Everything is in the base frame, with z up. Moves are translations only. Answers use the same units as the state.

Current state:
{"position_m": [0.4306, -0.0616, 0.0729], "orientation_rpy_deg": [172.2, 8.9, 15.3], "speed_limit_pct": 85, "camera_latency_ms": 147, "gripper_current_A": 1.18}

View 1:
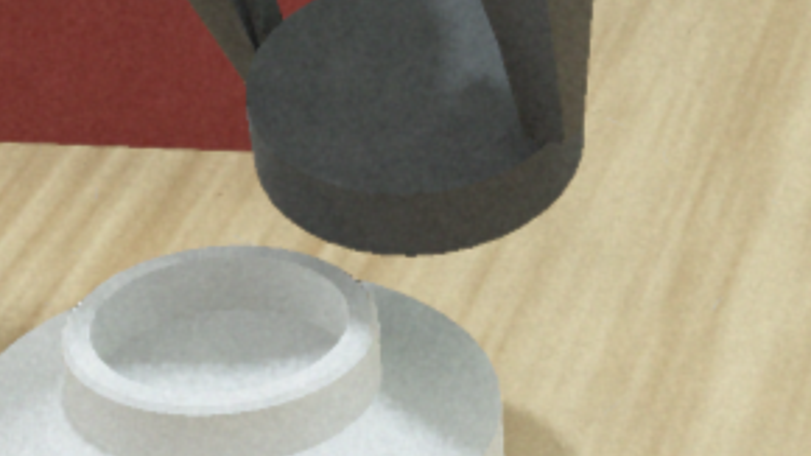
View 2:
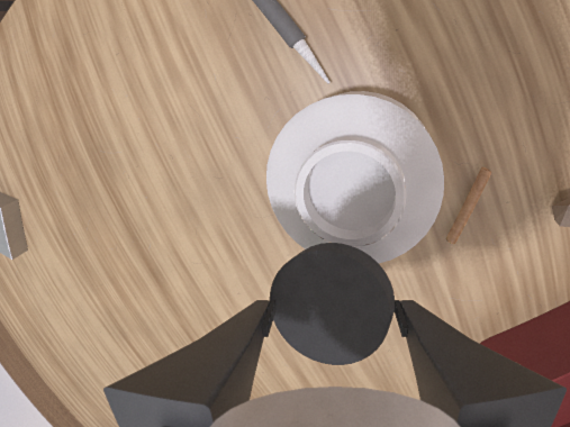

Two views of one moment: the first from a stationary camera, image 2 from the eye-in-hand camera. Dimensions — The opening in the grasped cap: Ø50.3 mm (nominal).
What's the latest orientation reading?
[172.2, 8.9, 15.3]
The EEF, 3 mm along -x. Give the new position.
[0.4276, -0.0616, 0.0729]
